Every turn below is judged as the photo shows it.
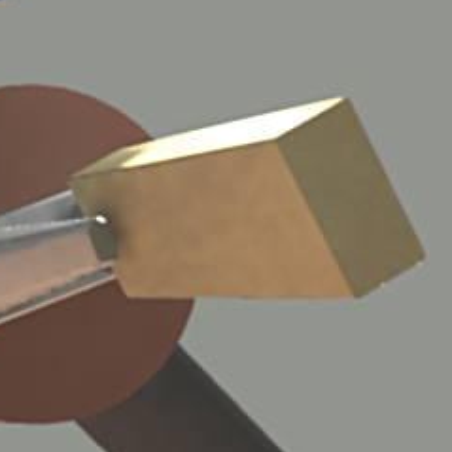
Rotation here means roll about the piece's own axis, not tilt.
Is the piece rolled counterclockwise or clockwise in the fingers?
Counterclockwise
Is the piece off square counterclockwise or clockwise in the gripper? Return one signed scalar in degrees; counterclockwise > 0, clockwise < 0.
+8.1
